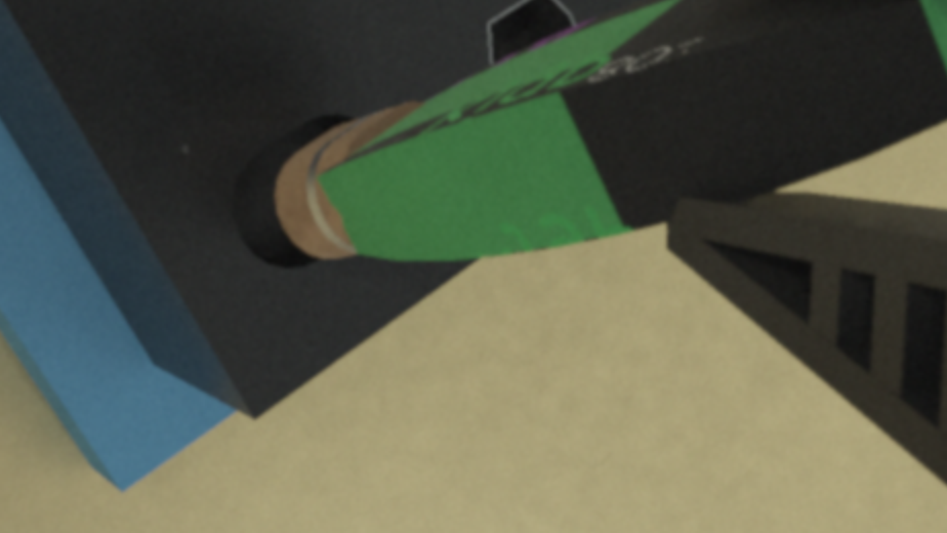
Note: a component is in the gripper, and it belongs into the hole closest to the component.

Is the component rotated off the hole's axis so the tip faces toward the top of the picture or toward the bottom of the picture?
Down
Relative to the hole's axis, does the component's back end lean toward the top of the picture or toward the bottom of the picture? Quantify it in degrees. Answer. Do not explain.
17° up
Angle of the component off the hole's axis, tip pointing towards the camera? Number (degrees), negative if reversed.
10
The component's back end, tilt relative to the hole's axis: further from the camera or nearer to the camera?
Further
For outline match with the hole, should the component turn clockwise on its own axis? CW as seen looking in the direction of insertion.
No
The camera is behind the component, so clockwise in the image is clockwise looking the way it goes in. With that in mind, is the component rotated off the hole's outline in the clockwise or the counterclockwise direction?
It's rotated off in the clockwise direction.
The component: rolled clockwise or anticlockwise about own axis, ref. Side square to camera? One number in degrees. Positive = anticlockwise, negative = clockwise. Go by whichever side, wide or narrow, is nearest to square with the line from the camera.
15
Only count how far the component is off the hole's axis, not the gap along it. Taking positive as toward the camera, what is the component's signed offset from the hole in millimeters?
+1.9 mm
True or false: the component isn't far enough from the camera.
True
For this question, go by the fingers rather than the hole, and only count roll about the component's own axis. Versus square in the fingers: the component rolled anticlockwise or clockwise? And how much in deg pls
25° anticlockwise
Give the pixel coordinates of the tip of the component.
(336, 191)
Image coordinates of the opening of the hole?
(313, 191)
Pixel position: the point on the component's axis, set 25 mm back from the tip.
(476, 152)
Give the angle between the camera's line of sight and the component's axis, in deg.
40
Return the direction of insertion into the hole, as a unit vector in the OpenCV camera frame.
[-0.54, -0.15, 0.83]
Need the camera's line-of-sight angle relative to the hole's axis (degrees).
25
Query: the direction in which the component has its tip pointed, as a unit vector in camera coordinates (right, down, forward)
[-0.71, 0.12, 0.69]
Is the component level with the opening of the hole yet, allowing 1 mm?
No
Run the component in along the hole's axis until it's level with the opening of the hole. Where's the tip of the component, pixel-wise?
(300, 184)
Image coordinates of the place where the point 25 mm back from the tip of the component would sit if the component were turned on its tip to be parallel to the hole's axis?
(437, 210)
